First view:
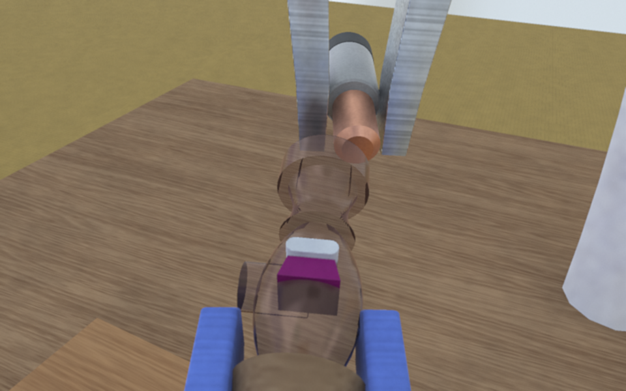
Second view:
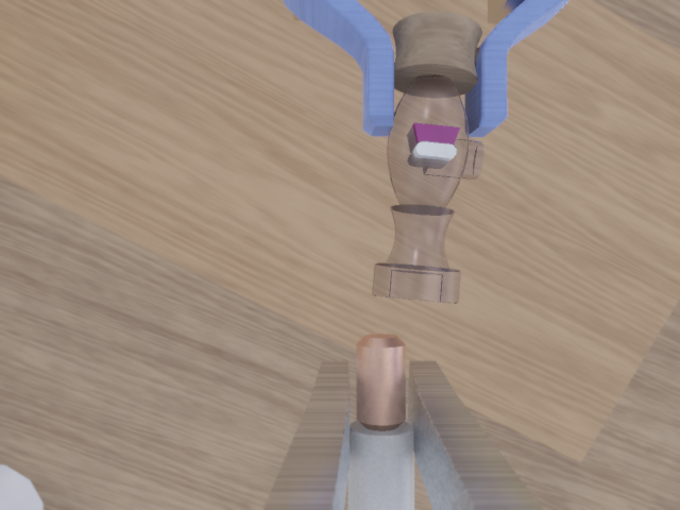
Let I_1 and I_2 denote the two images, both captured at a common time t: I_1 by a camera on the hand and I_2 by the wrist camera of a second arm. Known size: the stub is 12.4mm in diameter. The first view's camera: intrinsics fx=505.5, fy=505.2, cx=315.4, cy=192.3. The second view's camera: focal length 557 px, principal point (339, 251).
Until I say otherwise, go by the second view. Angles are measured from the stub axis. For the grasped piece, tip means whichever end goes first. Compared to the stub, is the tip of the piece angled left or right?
Left.
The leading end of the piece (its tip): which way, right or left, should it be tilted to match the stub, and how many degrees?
Right, 5°
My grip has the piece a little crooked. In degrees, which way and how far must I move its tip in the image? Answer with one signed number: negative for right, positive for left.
-5°
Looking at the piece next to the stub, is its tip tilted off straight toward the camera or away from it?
Its tip is tilted off toward the camera.
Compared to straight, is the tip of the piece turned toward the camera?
Yes
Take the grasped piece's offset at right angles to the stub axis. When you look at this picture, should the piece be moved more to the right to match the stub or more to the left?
left
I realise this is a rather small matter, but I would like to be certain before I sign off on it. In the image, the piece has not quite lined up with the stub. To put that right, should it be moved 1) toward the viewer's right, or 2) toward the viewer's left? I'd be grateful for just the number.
2
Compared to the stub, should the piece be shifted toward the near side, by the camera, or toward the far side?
Toward the near side, 1.0 mm.
